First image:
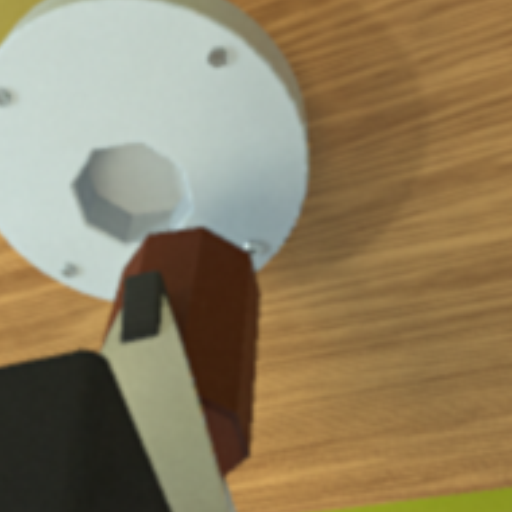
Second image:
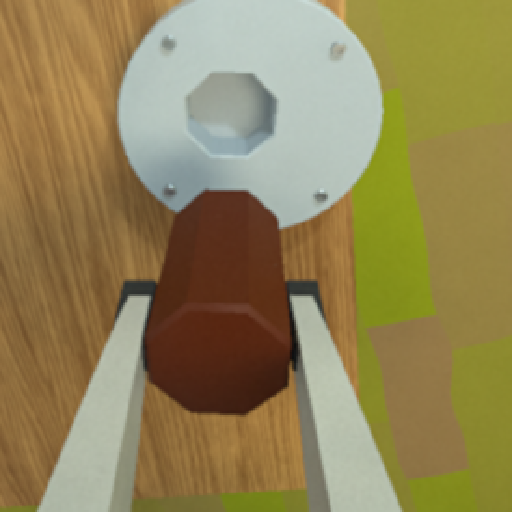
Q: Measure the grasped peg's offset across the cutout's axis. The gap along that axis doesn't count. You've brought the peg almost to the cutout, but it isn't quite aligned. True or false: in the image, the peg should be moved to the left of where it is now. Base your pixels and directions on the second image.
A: False
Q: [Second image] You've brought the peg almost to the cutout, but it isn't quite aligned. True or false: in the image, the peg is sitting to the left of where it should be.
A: True
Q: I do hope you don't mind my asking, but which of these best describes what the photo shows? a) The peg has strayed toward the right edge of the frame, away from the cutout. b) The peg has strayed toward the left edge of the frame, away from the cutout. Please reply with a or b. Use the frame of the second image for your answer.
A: b
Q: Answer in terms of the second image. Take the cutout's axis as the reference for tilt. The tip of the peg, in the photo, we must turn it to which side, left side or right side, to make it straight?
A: left
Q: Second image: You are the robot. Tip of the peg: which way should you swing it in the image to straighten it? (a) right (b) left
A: b
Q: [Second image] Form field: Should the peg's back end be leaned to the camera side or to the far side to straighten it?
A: The back end should be leaned 2° to the far side.
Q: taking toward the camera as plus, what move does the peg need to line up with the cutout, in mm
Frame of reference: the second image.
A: +23.6 mm
